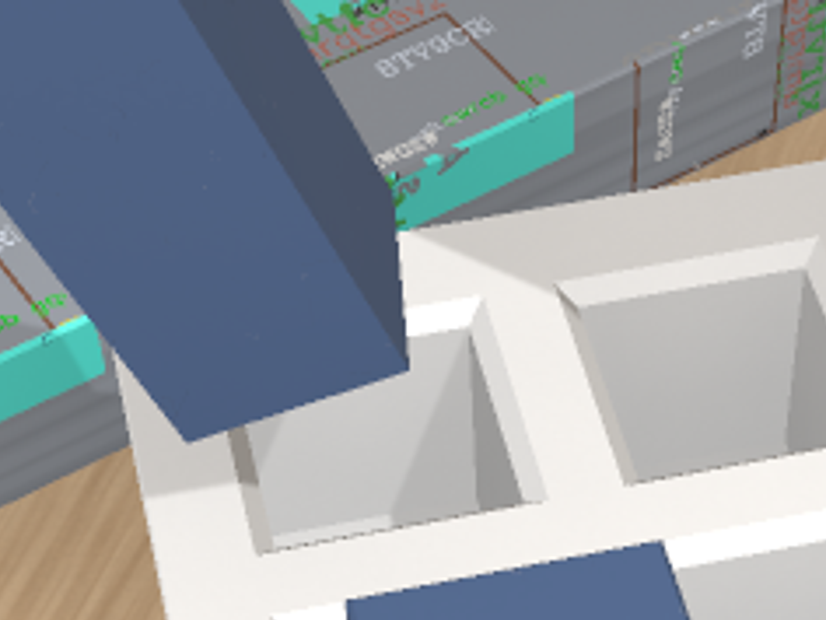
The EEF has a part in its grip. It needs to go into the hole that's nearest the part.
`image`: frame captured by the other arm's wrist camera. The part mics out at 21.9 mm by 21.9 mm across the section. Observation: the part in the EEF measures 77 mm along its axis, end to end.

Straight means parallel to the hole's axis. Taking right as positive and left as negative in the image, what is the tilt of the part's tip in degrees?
20°
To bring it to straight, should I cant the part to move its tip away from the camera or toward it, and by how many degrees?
Tip toward the camera, 2°
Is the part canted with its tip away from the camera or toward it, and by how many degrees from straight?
Tip away from the camera, 2°
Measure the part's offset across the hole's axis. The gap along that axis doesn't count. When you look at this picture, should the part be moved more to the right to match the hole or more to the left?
right
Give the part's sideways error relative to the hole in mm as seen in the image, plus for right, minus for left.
-6 mm
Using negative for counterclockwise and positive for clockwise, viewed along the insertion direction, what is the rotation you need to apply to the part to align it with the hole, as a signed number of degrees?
-8°
